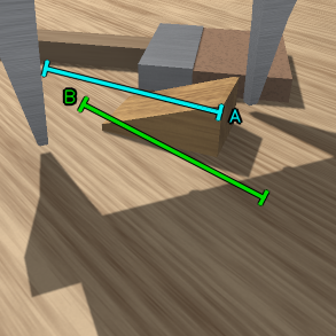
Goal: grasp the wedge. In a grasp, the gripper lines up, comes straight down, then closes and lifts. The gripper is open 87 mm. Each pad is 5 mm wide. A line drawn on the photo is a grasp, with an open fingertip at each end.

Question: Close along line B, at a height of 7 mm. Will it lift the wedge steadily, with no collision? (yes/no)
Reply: no
